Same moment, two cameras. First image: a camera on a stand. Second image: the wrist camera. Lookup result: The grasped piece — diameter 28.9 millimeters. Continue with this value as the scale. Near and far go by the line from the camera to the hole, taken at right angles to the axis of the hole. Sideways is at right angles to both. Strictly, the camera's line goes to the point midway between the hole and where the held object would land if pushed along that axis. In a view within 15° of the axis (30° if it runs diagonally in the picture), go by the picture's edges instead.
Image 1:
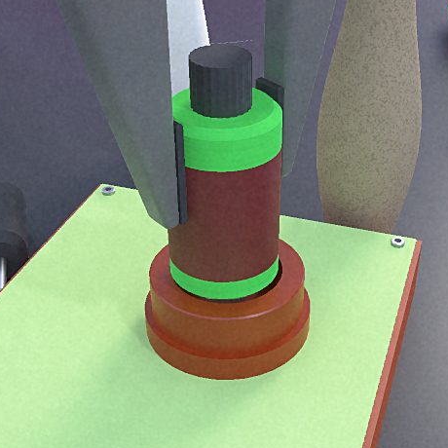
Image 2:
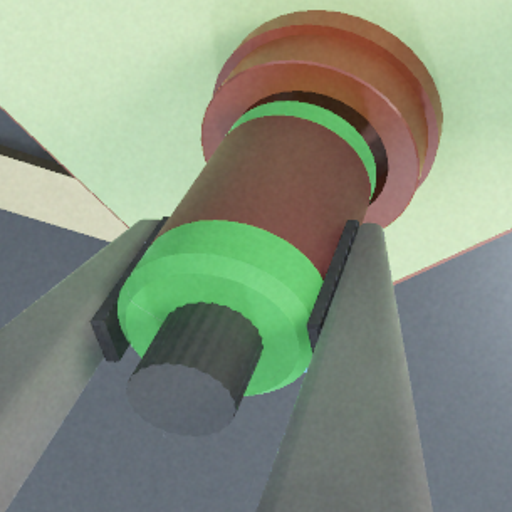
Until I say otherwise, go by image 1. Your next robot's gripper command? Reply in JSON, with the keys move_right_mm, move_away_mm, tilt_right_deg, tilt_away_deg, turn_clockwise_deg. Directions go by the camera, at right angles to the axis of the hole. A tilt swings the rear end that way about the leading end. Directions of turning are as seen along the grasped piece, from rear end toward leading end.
{"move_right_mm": 0.8, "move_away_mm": 1.3, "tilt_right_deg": 0, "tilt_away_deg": 0, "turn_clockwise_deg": 0}
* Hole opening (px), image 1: [227, 268]
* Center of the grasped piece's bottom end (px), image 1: [224, 271]
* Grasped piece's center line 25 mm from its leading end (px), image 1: [223, 191]
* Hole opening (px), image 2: [311, 158]
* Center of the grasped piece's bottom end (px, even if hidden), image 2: [304, 161]
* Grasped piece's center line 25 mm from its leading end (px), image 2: [263, 239]
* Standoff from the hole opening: 0.1 mm
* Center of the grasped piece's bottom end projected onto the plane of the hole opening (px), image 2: [304, 160]
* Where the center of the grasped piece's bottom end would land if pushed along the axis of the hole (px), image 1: [224, 271]
